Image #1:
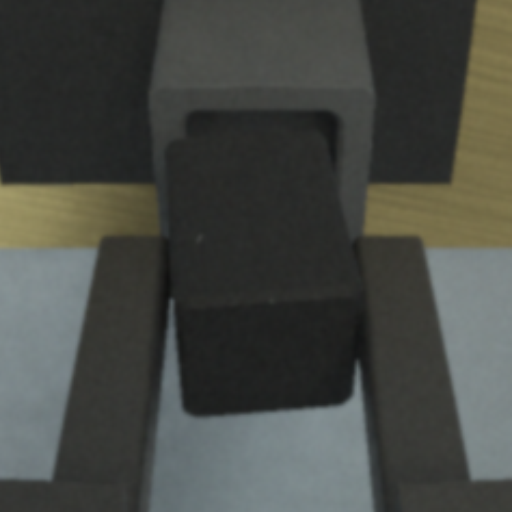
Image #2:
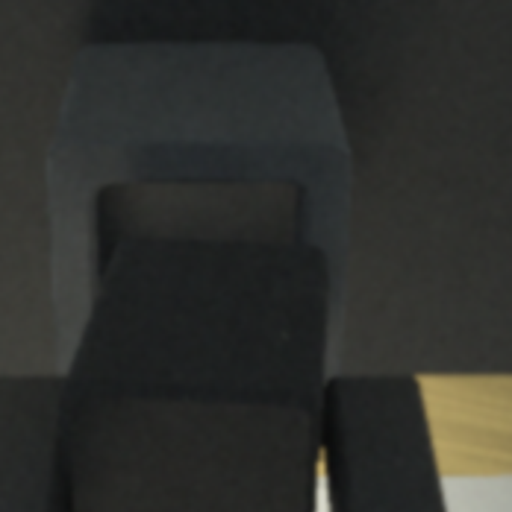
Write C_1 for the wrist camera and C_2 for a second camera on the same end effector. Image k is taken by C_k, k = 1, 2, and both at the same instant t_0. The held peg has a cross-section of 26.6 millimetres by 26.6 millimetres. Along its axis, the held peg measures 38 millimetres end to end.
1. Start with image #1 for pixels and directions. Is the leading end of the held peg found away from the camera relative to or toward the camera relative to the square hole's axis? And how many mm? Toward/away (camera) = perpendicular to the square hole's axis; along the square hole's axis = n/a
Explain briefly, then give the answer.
Image #1: leading end at (245, 192), square hole at (261, 175)
Image #2: leading end at (221, 332), square hole at (199, 279)
Let g be the gap along the axis, d the offset away from image #1's camera, and s the offset to the right in image #1
s ≈ -2.9 mm
In image #1 it looks 2.9 mm out along the axis: 0.62 g + 0.78 d + 0.01 s = 2.9
In image #2 it looks 6.7 mm out along the axis: 0.44 g - 0.9 d - 0.01 s = 6.7
Solving: g = 8.7 mm, d = -3.2 mm
=> Toward, 3.2 mm
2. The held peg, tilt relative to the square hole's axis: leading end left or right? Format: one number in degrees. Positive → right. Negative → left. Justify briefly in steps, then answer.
Leading end at (245, 192)
30 mm back along its center line: (263, 321)
If it were straight, that would be at (243, 320)
The difference has a component of 20.9 px right
At about 6.69 px/mm, that's 20.9 / 6.69 = 3.1 mm
Its back end leans asin(3.1 / 30) = 6° that way, so its leading end points left
=> -6
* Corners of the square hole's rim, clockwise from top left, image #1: (183, 114), (339, 114), (332, 231), (190, 231)
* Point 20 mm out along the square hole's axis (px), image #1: (261, 251)
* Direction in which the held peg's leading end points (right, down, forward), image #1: [-0.10, -0.67, 0.74]
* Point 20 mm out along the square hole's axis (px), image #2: (199, 353)
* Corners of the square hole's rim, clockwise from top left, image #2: (94, 185), (304, 185), (298, 367), (100, 367)
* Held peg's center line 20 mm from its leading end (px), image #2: (205, 413)
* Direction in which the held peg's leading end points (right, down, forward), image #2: [0.10, -0.49, 0.87]
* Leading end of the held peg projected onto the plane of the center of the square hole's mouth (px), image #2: (220, 301)
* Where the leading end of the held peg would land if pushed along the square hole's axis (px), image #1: (246, 161)
